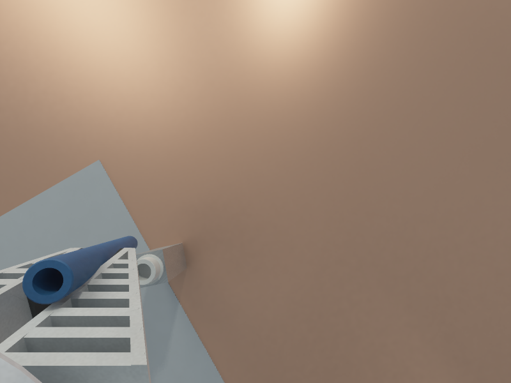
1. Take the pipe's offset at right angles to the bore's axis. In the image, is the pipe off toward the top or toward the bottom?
Top
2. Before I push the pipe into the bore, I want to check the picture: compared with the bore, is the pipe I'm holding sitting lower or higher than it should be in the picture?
higher
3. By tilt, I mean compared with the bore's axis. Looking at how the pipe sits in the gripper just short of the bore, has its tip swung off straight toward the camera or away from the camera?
Its tip has swung 14.6° away from the camera.
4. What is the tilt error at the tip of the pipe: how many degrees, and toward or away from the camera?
14.6° away from the camera
